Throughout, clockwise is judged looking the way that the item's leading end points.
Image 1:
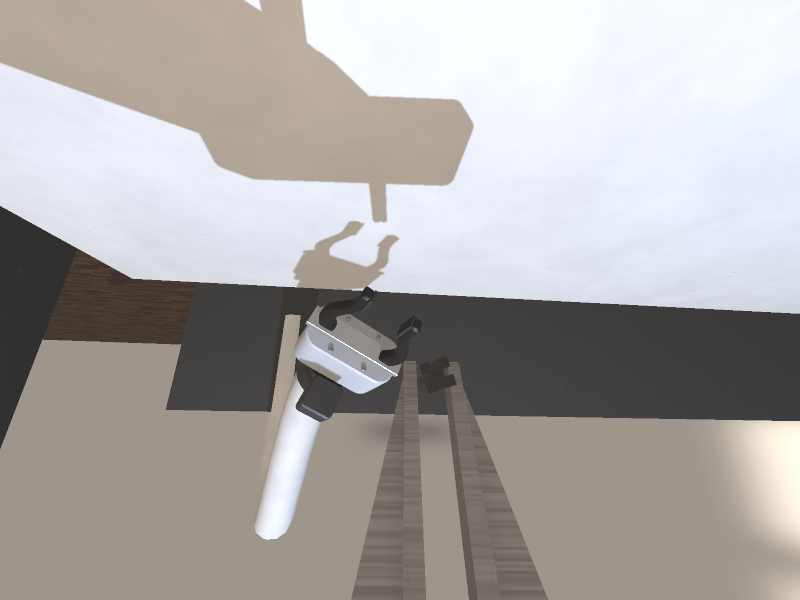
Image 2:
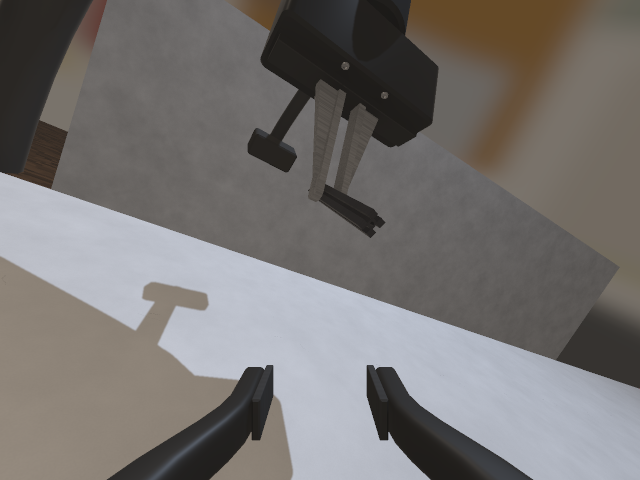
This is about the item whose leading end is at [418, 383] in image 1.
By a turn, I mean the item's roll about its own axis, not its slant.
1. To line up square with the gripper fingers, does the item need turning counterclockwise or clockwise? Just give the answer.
Clockwise
